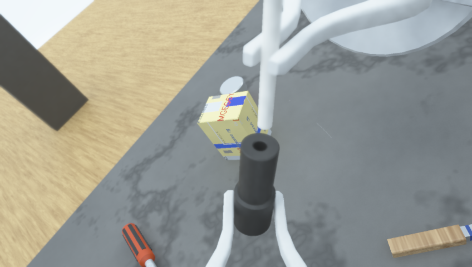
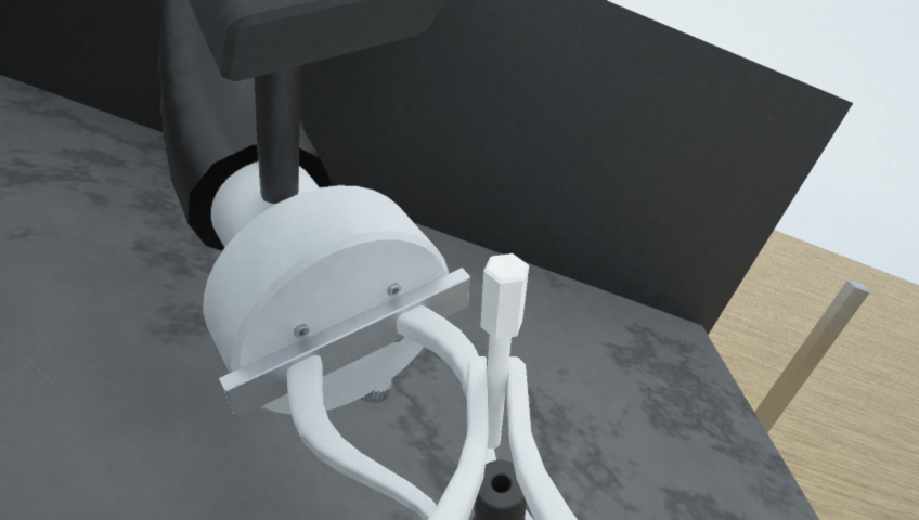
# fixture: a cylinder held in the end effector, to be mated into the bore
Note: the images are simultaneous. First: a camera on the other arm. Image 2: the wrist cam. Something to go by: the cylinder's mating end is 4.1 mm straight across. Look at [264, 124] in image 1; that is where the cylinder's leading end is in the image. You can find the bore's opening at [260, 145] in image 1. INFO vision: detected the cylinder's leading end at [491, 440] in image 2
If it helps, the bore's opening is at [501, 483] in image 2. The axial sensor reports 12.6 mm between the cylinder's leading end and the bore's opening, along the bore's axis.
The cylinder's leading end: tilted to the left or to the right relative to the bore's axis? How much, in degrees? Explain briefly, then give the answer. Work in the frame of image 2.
Leading end at [491, 440]
50 mm back along its center line: [505, 279]
If it were straight, that would be at [494, 280]
The difference has a component of 11.1 px to the right
At about 5.79 px/mm, that's 11.1 / 5.79 = 1.9 mm
Its back end leans asin(1.9 / 50) = 2° that way, so its leading end points to the left
Answer: Left, 2°
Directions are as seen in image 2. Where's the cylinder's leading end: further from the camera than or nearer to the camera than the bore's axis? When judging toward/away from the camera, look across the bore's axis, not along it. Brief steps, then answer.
Image 2: leading end at [491, 440], bore at [501, 483]
Image 1: leading end at [264, 124], bore at [260, 145]
Let g be the gap along the axis, d the offset away from image 2's camera, and s the offset to the right in image 2
s ≈ -2.6 mm
In image 2 it looks 8.8 mm out along the axis: 0.49 g + 0.87 d + 0.01 s = 8.8
In image 1 it looks 6.0 mm out along the axis: 0.7 g - 0.62 d + 0.36 s = 6.0
Solving: g = 12.6 mm, d = 3.0 mm
Answer: Further
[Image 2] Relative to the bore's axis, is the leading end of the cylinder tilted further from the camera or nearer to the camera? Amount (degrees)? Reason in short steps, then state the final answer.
Leading end at [491, 440]
50 mm back along its center line: [505, 279]
If it were straight, that would be at [494, 280]
The difference has a component of 1.3 px further from the camera
At about 3.99 px/mm, that's 1.3 / 3.99 = 0.3 mm
Its back end leans asin(0.3 / 50) = 0° that way
Answer: 0°
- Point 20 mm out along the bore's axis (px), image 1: [265, 95]
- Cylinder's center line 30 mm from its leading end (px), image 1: [271, 24]
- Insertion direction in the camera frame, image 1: [-0.03, 0.72, 0.70]
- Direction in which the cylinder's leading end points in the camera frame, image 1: [0.01, 0.73, 0.68]
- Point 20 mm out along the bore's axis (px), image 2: [503, 435]
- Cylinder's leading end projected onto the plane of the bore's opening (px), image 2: [490, 470]
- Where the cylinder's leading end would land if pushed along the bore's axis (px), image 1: [261, 154]
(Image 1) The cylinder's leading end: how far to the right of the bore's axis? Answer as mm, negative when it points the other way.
+0.7
